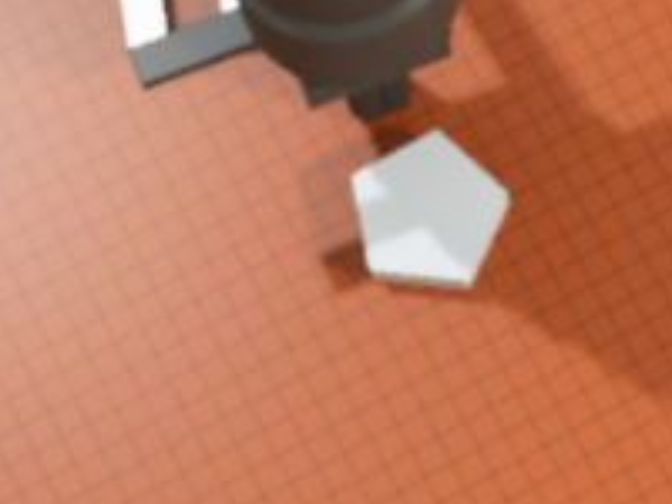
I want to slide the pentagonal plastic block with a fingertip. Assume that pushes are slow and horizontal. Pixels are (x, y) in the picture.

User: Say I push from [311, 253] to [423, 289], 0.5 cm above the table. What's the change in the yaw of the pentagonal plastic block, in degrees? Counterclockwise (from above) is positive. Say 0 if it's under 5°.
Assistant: 45
